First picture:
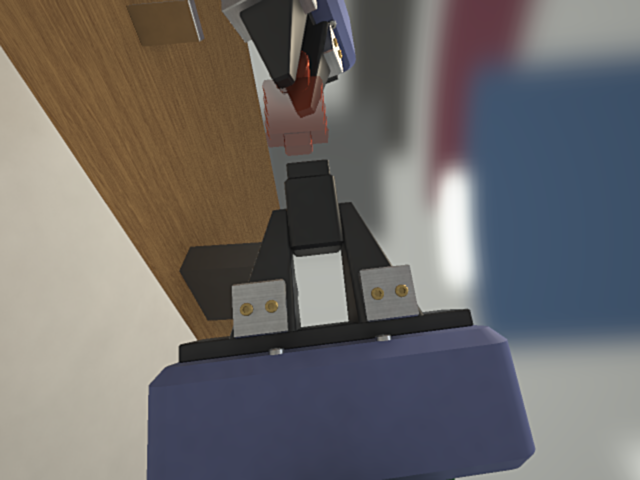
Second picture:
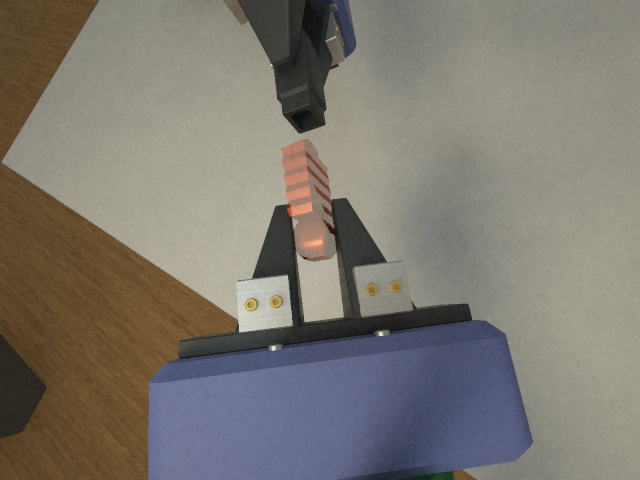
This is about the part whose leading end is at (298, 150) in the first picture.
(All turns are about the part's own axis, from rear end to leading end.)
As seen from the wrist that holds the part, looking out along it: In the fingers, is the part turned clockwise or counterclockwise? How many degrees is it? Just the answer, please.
counterclockwise, 22°
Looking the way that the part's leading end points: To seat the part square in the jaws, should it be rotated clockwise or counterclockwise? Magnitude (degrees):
clockwise, 22°
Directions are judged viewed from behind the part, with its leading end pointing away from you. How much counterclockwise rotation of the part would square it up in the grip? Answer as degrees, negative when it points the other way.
-22
